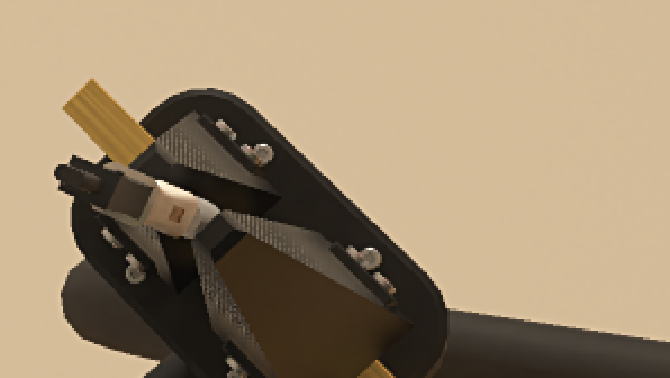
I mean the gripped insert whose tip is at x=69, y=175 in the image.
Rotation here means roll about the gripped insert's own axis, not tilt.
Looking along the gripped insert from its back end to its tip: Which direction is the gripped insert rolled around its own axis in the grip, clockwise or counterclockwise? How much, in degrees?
clockwise, 21 degrees
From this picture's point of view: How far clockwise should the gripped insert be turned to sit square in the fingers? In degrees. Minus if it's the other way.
21
